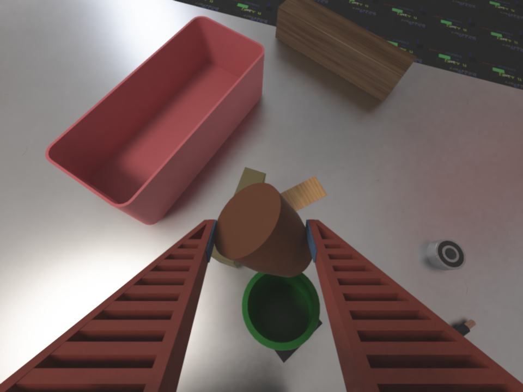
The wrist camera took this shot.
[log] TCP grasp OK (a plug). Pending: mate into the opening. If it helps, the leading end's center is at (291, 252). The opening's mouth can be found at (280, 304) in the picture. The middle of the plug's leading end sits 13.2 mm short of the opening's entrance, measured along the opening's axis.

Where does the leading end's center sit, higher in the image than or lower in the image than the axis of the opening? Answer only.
higher

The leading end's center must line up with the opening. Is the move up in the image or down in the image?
down

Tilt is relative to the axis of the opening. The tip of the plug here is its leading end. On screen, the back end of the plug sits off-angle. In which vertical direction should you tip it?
Down

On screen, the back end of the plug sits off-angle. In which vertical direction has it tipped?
Up

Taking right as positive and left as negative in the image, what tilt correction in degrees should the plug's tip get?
-30°

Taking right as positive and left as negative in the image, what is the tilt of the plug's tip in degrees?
30°
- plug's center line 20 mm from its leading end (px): (269, 235)
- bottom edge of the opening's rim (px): (281, 342)
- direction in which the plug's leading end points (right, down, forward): [0.59, 0.53, 0.61]
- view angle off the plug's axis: 38 degrees
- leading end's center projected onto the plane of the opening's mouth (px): (291, 259)
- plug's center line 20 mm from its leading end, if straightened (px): (291, 238)
